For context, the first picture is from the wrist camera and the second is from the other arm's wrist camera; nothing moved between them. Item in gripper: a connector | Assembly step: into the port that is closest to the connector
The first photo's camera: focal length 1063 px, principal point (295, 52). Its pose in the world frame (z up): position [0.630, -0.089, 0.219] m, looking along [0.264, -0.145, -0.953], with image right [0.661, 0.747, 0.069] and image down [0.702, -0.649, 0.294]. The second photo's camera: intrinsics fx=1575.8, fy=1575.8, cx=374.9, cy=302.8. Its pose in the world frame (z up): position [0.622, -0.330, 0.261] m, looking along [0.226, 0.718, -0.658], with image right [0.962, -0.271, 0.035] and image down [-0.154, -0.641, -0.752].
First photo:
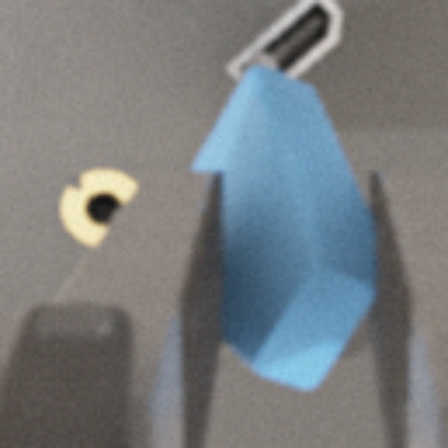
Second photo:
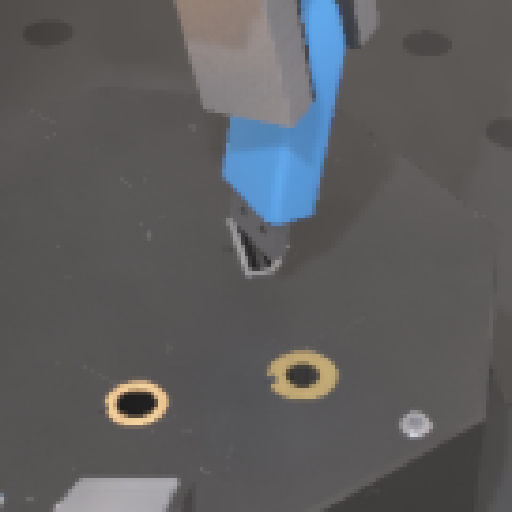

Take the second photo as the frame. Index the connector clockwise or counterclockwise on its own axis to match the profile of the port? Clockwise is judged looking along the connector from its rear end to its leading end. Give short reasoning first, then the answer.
Across its leading end, its midline runs from (249, 239) to (271, 233)
Matched to the port, that would run from (248, 237) to (273, 236)
So it's rolled about 20° counterclockwise
Answer: clockwise

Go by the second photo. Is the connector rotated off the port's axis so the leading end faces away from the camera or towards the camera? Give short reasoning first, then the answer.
If it were straight, the connector would be seen about 51° from end-on
It's seen about 54° from end-on
Its rear end leans 54 - 51 = 3° away from the camera, so its leading end points towards the camera
Answer: towards

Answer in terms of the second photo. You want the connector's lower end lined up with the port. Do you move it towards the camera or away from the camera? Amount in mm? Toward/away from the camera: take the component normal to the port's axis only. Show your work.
The second photo: leading end at (260, 236), port at (256, 244)
The first photo: leading end at (244, 100), port at (290, 46)
Let g be the gap along the axis, d the offset away from the second photo's camera, and s the offset to the right in the second photo
s ≈ 0.8 mm
In the second photo it looks 1.4 mm out along the axis: 0.78 g + 0.63 d = 1.4
In the first photo it looks -7.4 mm across the axis (right is positive): 0.95 d + 0.3 s = -7.4
Solving: g = 8.3 mm, d = -8.0 mm
Answer: 8.0 mm away

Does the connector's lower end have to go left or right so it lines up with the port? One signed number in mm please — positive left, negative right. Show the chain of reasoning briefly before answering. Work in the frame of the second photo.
Leading end at (260, 236), port at (256, 244)
Gap along the axis ≈ 8.2 mm
Pushed straight in, it lands at (261, 272)
Its miss has a component of 4.5 px right
Scale that way ≈ 5.55 px/mm
Offset = 4.5 / 5.55 = 0.8 mm
Answer: 0.8

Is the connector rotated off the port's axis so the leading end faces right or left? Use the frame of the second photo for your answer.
left

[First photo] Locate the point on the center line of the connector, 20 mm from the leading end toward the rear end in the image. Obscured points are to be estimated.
(267, 175)

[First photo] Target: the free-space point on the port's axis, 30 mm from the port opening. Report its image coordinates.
(307, 125)

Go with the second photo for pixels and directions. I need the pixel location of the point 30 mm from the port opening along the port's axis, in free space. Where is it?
(253, 107)

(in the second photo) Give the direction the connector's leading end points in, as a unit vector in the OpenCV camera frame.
[-0.18, 0.77, 0.61]

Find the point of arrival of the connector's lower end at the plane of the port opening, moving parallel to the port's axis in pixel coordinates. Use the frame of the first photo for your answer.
(242, 80)

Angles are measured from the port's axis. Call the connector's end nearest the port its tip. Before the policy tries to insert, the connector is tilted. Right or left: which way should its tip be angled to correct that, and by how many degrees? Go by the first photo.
Right, 5 degrees

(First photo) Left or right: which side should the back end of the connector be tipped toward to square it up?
Left
